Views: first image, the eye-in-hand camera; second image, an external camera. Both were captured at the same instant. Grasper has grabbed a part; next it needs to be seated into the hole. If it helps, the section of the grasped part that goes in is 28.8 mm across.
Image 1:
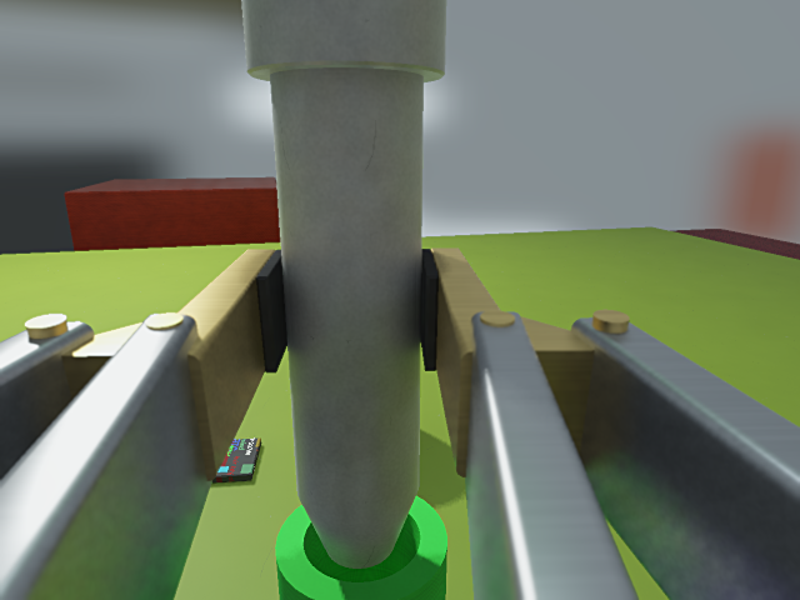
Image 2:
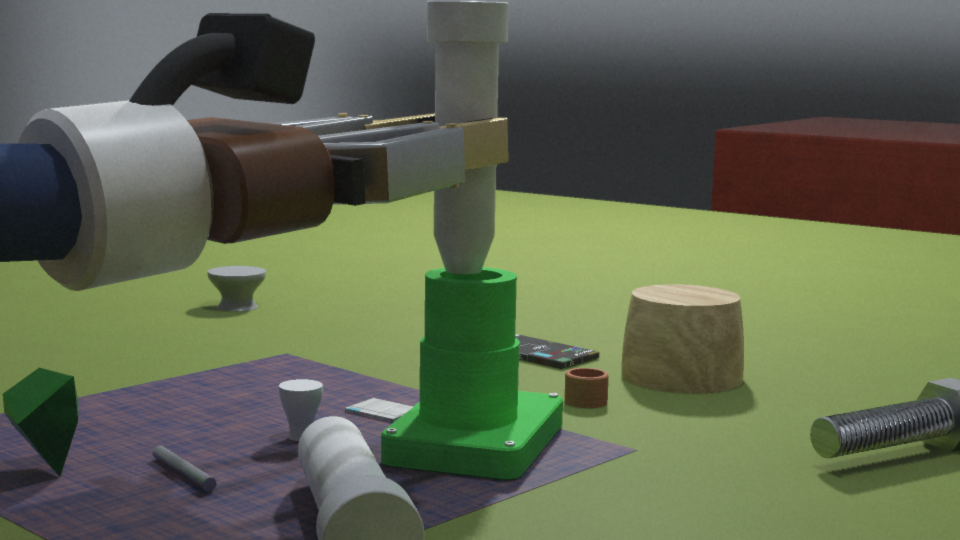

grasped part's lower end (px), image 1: [360, 542]
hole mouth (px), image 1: [362, 536]
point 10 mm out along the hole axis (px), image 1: [361, 503]
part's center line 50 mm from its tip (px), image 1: [355, 353]
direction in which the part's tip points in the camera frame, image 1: [0.00, 0.96, 0.29]
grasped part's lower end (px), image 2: [463, 271]
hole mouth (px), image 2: [471, 274]
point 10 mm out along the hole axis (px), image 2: [471, 253]
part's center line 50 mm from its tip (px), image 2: [465, 165]
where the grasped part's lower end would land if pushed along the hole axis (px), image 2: [463, 275]
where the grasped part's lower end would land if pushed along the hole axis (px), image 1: [360, 550]
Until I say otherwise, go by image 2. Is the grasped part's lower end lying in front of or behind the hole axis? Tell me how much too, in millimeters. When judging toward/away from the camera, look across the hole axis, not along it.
in front, 3.1 mm
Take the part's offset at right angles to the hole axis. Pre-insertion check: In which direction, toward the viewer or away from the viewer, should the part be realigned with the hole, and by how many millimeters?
Away from the viewer, 3.1 mm
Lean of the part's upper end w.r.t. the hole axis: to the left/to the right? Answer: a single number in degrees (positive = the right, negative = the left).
0
